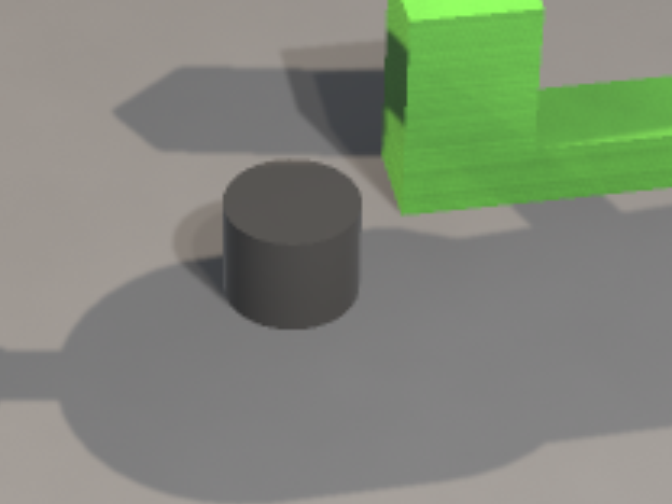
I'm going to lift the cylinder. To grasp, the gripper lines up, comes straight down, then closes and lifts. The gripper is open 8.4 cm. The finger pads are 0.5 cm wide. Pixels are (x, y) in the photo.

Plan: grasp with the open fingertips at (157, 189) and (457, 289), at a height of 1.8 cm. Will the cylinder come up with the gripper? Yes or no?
Yes
